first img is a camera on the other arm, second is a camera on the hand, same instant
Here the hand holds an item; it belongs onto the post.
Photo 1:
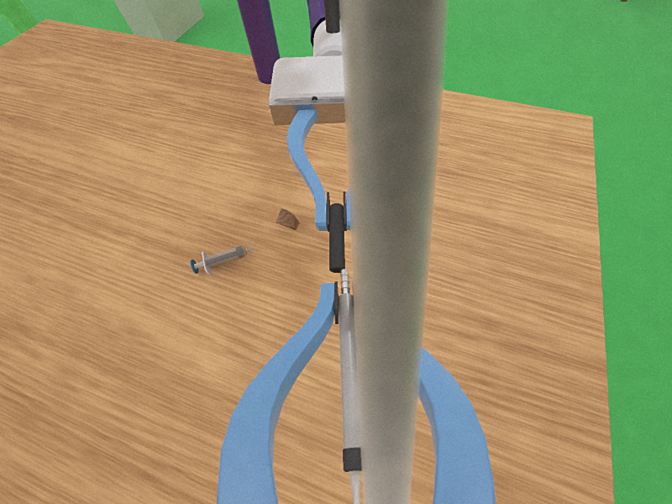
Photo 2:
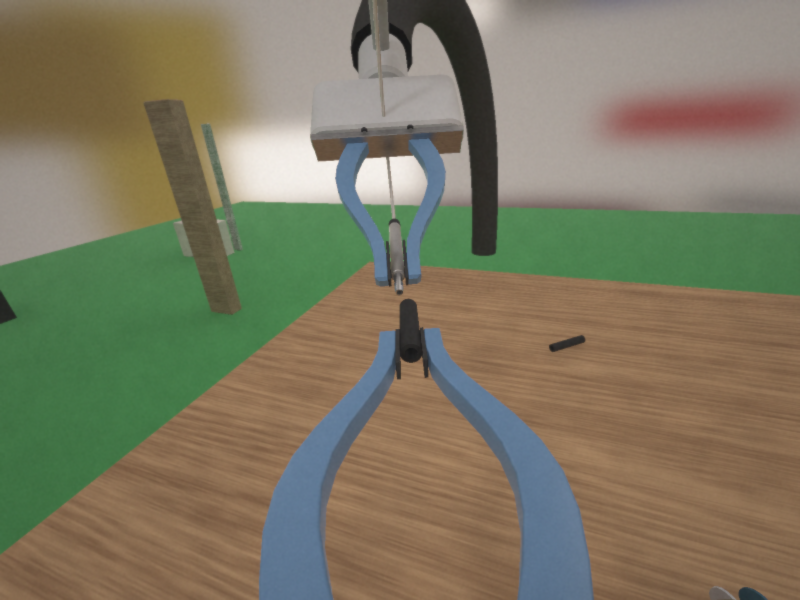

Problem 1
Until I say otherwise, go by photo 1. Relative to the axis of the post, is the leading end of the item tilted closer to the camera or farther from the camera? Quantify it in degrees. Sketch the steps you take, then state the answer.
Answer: Leading end at (337, 270)
30 mm back along its center line: (336, 230)
If it were straight, that would be at (336, 235)
The difference has a component of 5.6 px closer to the camera
At about 0.96 px/mm, that's 5.6 / 0.96 = 5.8 mm
Its back end leans asin(5.8 / 30) = 11° that way, so its leading end points farther from the camera
Answer: 11 degrees farther

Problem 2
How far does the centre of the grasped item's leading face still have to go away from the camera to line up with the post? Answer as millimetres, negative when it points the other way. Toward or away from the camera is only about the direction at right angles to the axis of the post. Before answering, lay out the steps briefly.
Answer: Photo 1: leading end at (337, 270), post at (344, 271)
Photo 2: leading end at (408, 306), post at (399, 292)
Let g be the gap along the axis, d the offset away from photo 1's camera, and s the offset to the right in photo 1
s ≈ -4.5 mm
In photo 1 it looks 0.9 mm out along the axis: 0.82 g - 0.57 d - 0.01 s = 0.9
In photo 2 it looks 8.5 mm out along the axis: 0.56 g + 0.83 d + 0.02 s = 8.5
Solving: g = 5.6 mm, d = 6.6 mm
Answer: -6.6

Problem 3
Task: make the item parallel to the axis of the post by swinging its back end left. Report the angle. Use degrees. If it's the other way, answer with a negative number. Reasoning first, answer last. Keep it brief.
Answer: Leading end at (337, 270)
30 mm back along its center line: (336, 230)
If it were straight, that would be at (336, 235)
The difference has a component of 0.8 px right
At about 1.43 px/mm, that's 0.8 / 1.43 = 0.6 mm
Its back end leans asin(0.6 / 30) = 1° that way, so its leading end points left
Answer: +1
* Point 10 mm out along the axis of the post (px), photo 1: (343, 258)
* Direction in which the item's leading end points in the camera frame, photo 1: [0.03, 0.88, -0.47]
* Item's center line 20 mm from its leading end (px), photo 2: (409, 322)
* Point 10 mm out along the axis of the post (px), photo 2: (399, 302)
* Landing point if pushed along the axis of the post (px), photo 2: (407, 300)
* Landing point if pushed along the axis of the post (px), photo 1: (337, 277)
